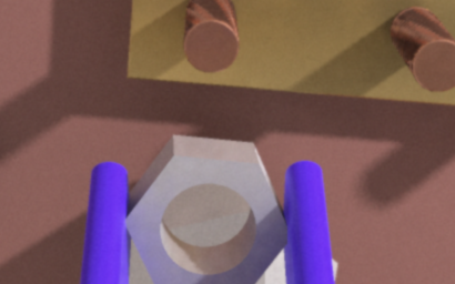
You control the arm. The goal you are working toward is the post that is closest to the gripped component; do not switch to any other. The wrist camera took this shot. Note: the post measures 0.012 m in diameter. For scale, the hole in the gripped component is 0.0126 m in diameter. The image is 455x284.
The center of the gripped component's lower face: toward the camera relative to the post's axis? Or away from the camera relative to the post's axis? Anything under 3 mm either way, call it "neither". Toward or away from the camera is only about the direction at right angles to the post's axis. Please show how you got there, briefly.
Leading end at (205, 204), post at (211, 46)
Gap along the axis ≈ 83.6 mm
Pushed straight on, it lands at (204, 47)
Its miss has a component of 0.6 px away from the camera
Scale that way ≈ 4.6 px/mm
Offset = 0.6 / 4.6 = 0.1 mm
Answer: neither
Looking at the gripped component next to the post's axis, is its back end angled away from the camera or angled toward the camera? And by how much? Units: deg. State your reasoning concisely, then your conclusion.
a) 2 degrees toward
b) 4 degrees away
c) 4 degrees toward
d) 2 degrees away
Leading end at (205, 204)
10 mm back along its center line: (208, 229)
If it were straight, that would be at (205, 234)
The difference has a component of 5.0 px toward the camera
At about 6.99 px/mm, that's 5.0 / 6.99 = 0.7 mm
Its back end leans asin(0.7 / 10) = 4° that way, so its leading end points away from the camera
Answer: c
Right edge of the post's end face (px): (238, 46)
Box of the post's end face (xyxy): [184, 20, 238, 73]
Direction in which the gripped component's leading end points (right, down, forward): [-0.04, -0.23, 0.97]
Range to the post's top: 23.9 cm
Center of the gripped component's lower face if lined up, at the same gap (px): (215, 203)
